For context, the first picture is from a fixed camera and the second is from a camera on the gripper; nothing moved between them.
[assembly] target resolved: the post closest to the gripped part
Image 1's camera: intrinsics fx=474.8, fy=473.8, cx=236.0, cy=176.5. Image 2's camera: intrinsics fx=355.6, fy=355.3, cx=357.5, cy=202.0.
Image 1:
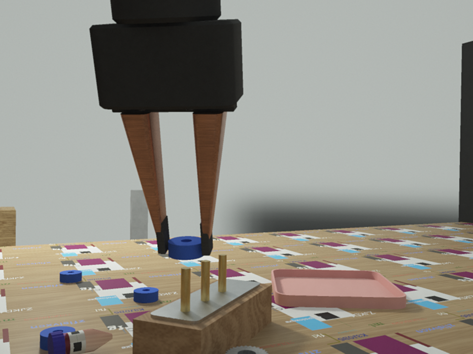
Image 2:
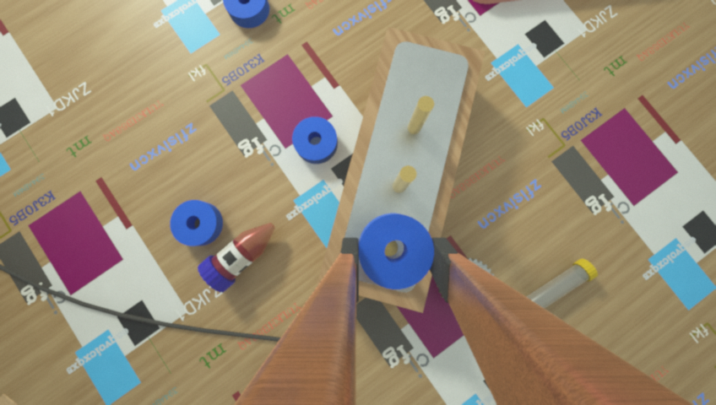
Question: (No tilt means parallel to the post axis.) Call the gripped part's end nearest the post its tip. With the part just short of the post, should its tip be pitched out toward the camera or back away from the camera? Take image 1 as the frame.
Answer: Out toward the camera
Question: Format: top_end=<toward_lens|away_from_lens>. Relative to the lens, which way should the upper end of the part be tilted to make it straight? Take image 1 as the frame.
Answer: top_end=away_from_lens
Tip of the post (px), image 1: (185, 268)
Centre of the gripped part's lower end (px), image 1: (186, 254)
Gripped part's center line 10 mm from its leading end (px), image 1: (186, 243)
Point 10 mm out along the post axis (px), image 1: (185, 256)
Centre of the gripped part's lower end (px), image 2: (393, 247)
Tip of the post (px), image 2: (389, 247)
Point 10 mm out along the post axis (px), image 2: (391, 247)
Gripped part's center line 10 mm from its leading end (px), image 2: (395, 251)
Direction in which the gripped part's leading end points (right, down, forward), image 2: [-0.01, 0.00, 1.00]
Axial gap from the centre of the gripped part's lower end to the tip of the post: 11.0 mm
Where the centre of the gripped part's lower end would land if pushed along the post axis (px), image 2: (390, 247)
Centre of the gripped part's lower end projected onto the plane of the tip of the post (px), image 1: (186, 268)
